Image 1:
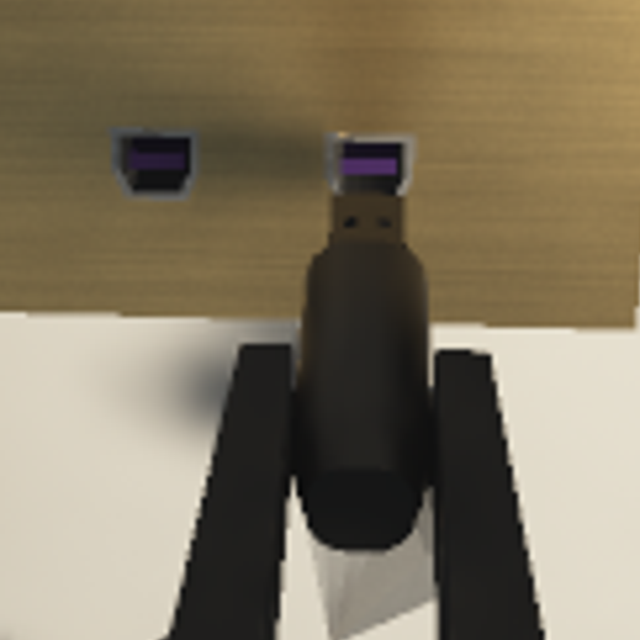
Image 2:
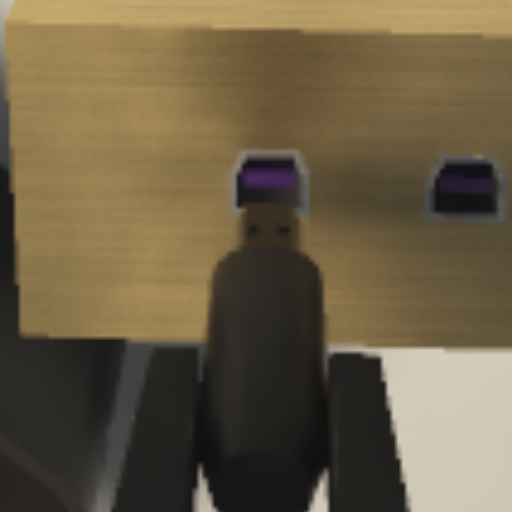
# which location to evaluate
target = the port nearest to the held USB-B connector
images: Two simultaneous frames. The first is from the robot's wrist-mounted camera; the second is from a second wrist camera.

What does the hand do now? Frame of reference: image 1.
It's lined up and straight, so guide it straight in.
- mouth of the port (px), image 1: [369, 170]
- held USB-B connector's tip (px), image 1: [367, 221]
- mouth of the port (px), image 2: [269, 182]
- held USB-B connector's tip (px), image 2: [268, 228]
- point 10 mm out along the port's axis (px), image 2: [268, 227]
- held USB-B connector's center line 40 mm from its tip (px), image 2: [262, 476]
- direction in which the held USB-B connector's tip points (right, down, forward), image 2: [0.02, -0.35, 0.94]
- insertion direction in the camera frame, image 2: [0.02, -0.35, 0.94]
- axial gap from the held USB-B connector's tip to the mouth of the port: 10.3 mm
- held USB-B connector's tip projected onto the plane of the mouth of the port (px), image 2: [269, 182]
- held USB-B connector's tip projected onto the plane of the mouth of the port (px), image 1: [368, 170]
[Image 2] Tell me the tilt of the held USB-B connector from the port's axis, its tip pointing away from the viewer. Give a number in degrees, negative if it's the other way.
0.0
